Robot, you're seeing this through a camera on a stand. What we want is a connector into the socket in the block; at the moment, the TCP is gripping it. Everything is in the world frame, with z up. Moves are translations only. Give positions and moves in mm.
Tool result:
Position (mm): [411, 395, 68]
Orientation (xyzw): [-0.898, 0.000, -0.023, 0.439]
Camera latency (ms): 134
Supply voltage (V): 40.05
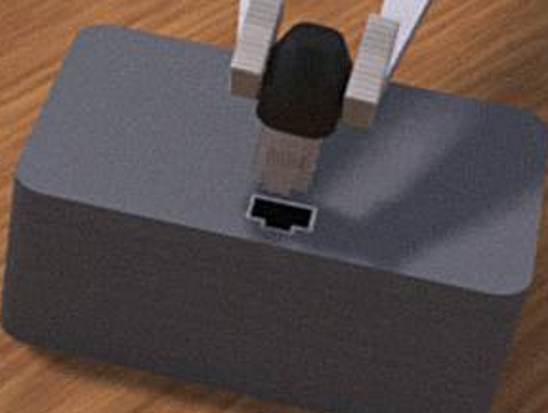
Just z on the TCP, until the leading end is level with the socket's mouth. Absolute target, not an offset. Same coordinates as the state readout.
[411, 395, 61]
